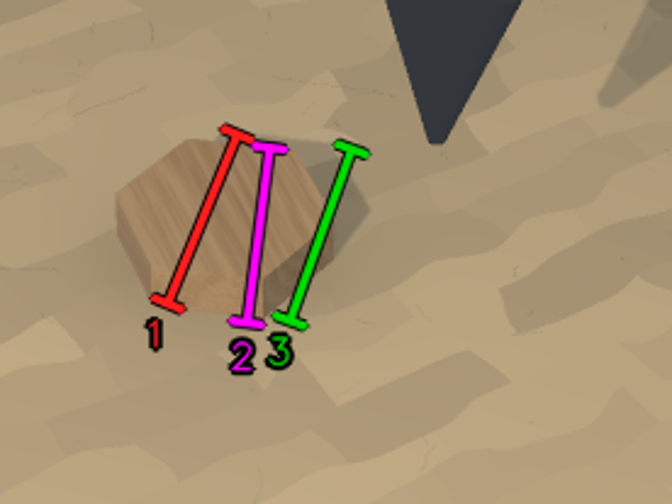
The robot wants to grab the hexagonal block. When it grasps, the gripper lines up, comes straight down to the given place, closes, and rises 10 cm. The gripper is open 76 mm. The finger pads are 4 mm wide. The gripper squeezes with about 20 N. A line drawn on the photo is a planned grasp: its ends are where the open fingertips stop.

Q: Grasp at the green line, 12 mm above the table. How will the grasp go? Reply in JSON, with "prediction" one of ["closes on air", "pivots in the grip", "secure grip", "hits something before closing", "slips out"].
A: {"prediction": "slips out"}
